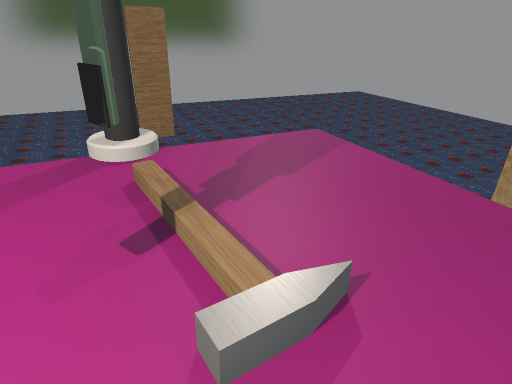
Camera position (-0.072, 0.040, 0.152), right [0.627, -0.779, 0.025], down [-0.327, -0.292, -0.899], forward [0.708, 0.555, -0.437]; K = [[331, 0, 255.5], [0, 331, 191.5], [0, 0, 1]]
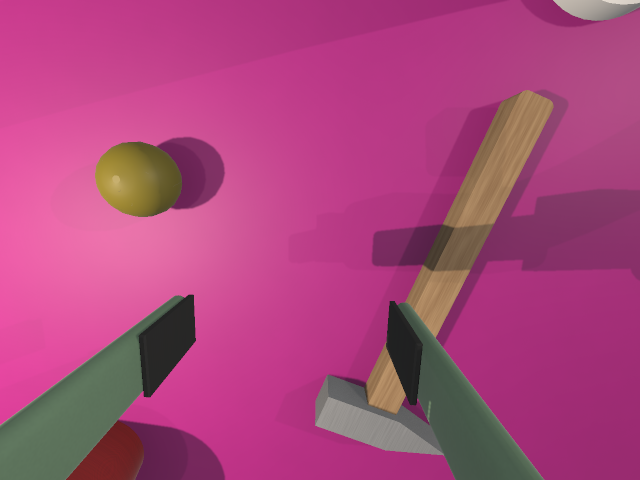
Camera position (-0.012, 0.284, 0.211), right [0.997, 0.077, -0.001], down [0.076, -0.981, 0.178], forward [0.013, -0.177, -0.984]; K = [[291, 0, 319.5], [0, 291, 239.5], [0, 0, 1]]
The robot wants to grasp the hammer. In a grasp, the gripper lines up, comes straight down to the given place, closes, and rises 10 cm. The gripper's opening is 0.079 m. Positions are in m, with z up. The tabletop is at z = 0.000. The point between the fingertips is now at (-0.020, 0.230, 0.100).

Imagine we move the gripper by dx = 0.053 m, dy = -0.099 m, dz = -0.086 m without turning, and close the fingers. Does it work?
Yes.
